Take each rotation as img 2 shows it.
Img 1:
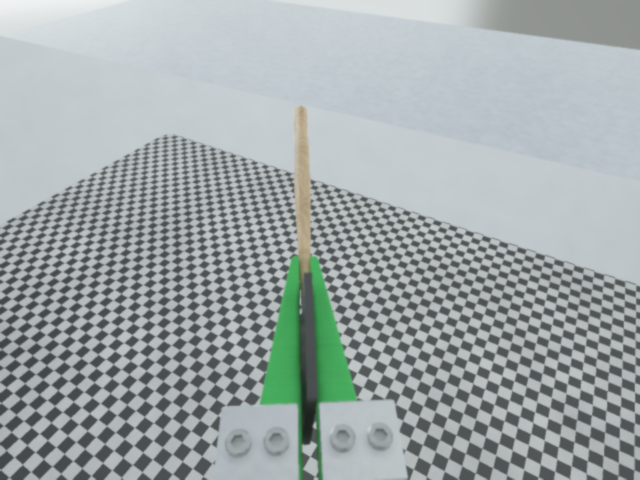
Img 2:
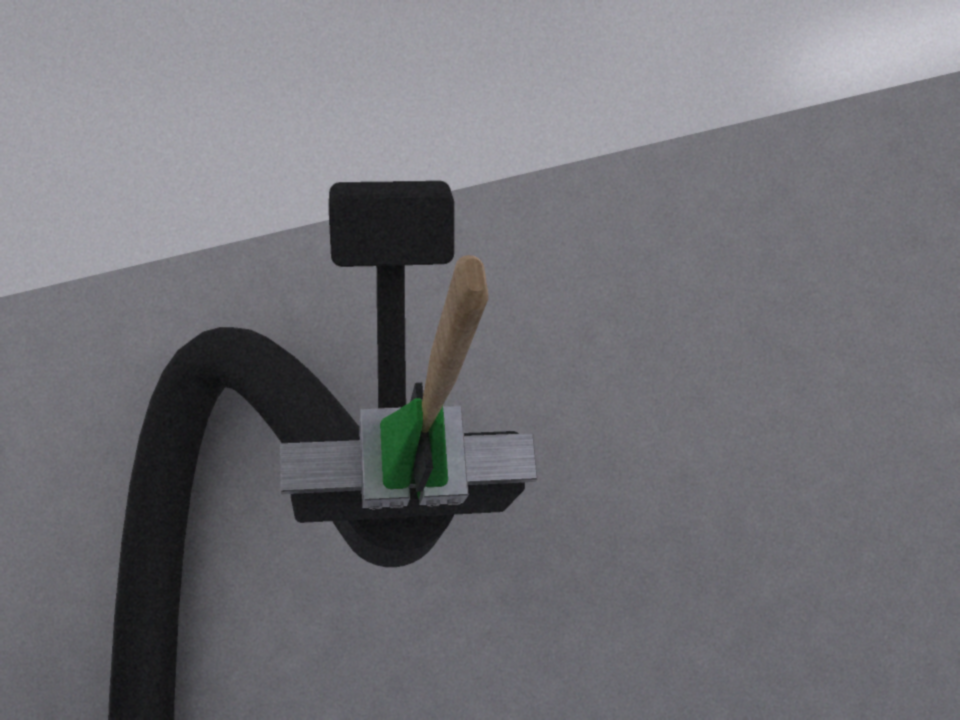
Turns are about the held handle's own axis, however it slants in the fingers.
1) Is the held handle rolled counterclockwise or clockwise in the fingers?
Counterclockwise
